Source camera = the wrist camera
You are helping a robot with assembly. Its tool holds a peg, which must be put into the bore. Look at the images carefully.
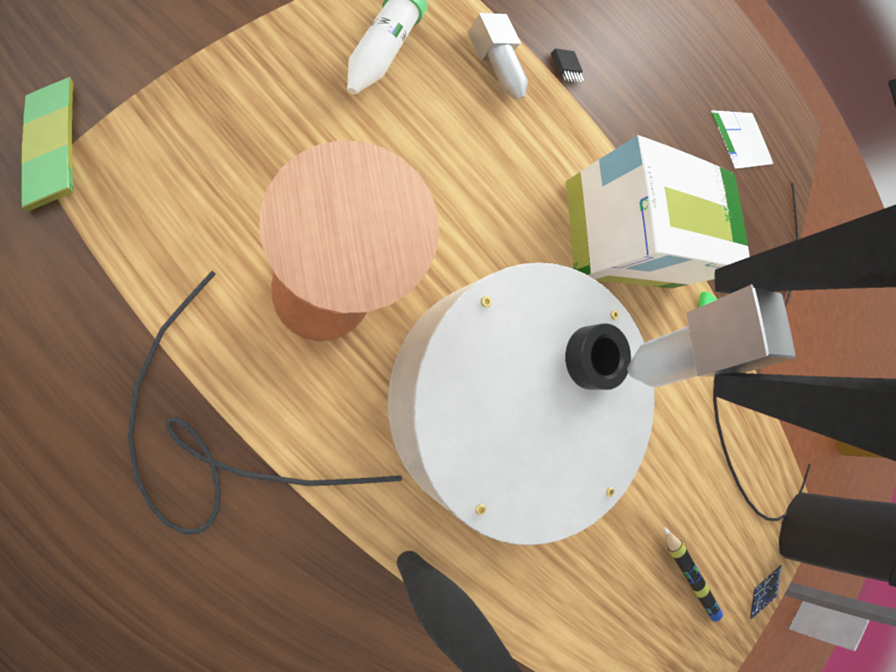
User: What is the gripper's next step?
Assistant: Swing the peg's tail end 11° toward the bottom of the picture and 3° to the near side, pivoting on its leading end. Shift the peg 6 mm toward the top of the picture and 10 mm to the far side. Then push it straight in.
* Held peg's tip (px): [632, 370]
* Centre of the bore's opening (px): [608, 356]
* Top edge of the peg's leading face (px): [631, 363]
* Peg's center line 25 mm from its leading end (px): [688, 352]
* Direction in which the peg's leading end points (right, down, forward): [-0.38, 0.28, 0.88]
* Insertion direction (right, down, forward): [-0.34, 0.09, 0.93]
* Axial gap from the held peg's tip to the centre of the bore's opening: 25 mm
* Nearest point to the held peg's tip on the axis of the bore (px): [651, 353]
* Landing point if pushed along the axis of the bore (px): [589, 371]
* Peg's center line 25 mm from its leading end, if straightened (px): [687, 368]
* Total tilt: 11°
